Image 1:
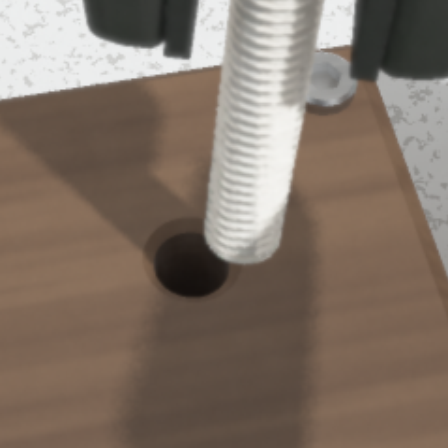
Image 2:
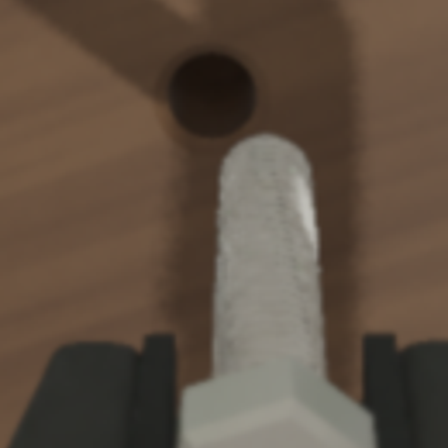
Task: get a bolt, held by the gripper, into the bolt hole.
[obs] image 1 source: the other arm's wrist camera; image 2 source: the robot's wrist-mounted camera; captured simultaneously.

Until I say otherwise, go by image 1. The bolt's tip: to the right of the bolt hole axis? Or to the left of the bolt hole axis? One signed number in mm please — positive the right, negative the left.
3.6
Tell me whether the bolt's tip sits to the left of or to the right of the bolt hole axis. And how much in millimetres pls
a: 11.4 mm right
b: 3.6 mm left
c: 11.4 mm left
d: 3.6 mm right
d
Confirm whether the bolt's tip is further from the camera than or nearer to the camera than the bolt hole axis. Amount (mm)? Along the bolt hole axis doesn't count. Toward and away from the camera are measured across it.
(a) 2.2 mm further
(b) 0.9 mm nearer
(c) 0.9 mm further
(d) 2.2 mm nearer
d
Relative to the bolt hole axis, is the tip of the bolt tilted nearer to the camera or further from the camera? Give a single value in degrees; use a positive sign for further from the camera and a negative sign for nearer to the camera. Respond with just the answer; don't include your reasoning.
0
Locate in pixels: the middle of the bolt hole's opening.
(192, 259)
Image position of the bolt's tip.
(242, 233)
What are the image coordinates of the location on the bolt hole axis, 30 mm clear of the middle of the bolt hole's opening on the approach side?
(216, 30)
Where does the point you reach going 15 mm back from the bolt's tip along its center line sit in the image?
(259, 120)
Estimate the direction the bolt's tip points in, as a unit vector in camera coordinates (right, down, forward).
[0.01, 0.57, 0.82]
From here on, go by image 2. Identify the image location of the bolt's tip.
(265, 176)
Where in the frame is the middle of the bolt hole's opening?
(211, 100)
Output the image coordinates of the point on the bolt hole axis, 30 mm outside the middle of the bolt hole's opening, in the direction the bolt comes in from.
(202, 281)
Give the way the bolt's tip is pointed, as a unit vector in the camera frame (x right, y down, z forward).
[0.01, -0.48, 0.88]
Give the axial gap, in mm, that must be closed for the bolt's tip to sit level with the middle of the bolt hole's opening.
8.5 mm
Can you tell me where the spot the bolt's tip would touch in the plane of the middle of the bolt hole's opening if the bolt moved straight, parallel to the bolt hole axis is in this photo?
(264, 131)
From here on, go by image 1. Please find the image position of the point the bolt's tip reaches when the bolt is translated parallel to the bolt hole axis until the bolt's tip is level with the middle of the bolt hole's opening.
(234, 288)
